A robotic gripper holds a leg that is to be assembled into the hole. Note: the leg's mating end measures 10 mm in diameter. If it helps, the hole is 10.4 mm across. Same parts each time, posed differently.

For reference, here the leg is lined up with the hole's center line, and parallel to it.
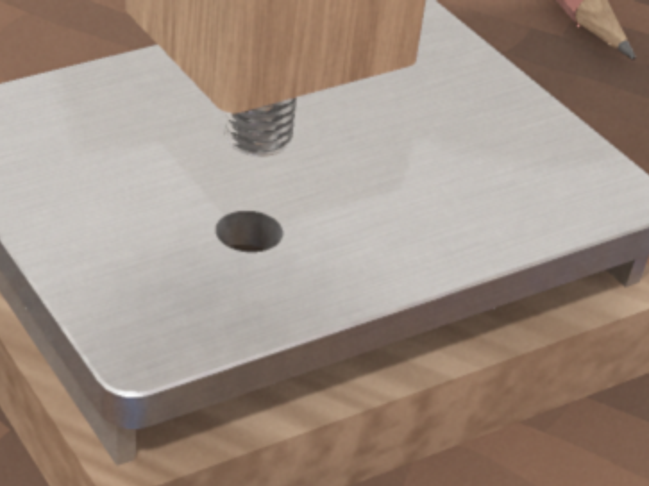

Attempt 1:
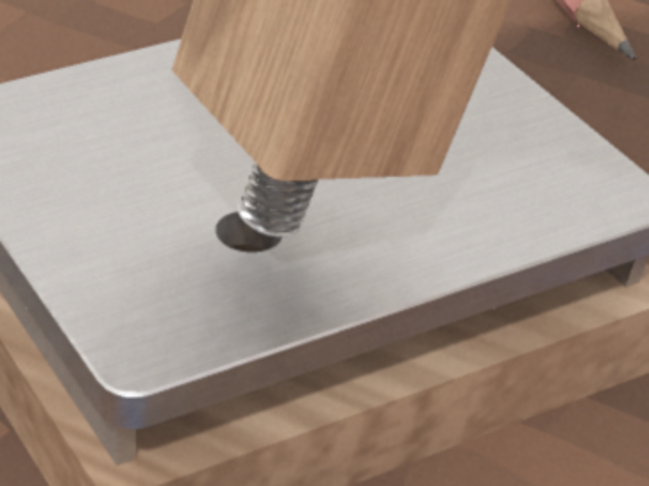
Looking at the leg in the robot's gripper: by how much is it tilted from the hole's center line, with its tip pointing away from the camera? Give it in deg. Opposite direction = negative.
-8
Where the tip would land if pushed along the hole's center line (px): (265, 245)

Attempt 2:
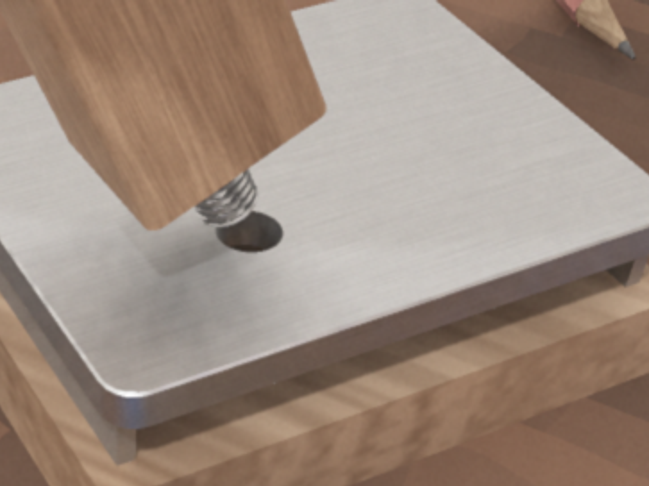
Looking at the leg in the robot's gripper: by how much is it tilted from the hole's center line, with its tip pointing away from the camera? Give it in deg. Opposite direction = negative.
9
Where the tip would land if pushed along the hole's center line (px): (226, 225)

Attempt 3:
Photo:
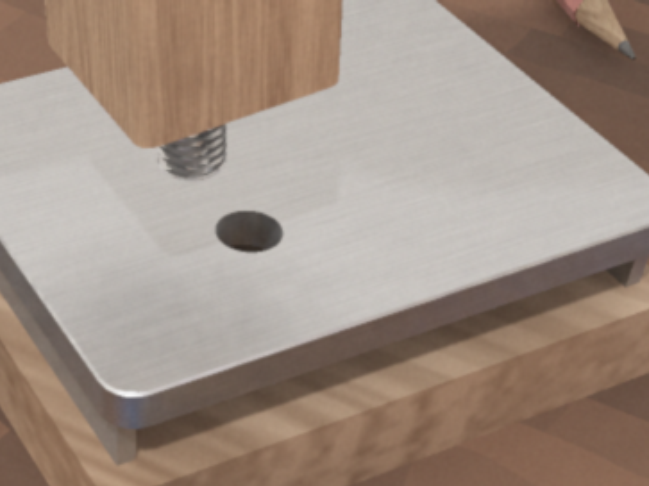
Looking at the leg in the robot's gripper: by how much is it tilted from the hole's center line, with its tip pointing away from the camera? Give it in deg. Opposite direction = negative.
2
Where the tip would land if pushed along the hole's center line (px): (187, 244)

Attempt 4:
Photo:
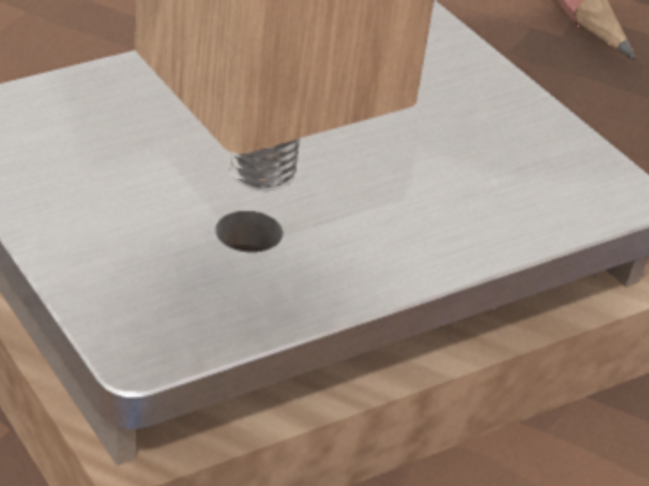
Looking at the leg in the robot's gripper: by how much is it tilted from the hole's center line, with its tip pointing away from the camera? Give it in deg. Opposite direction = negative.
0
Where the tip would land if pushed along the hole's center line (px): (256, 227)

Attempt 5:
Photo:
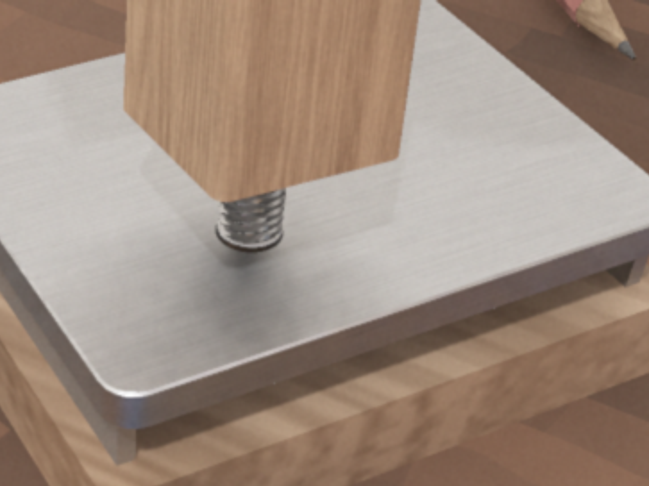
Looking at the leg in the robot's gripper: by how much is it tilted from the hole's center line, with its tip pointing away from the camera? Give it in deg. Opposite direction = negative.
-5
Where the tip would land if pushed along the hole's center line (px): (248, 242)

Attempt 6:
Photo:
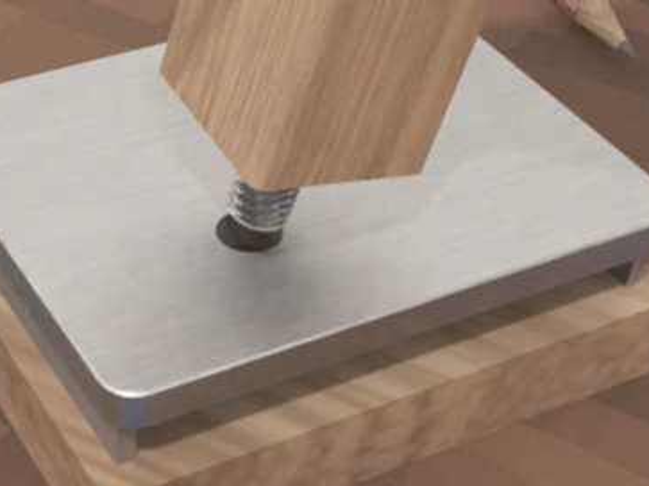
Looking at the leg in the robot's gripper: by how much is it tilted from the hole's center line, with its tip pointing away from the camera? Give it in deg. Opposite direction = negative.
-3
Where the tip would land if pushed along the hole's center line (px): (255, 226)

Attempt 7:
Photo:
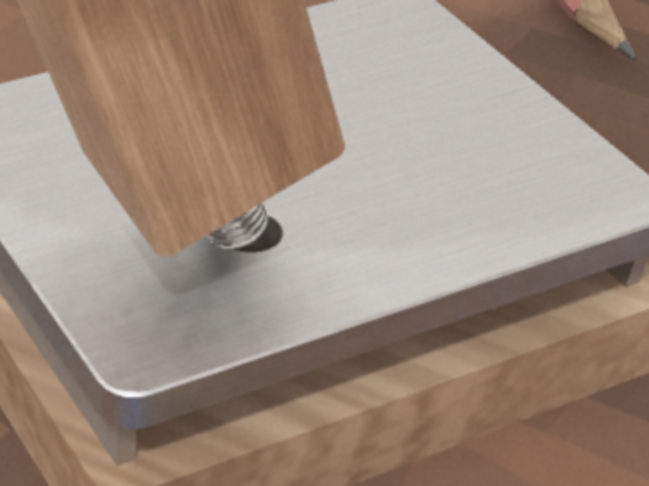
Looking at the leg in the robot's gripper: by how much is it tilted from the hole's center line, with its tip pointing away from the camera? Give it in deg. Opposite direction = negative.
11
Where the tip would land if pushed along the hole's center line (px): (235, 234)
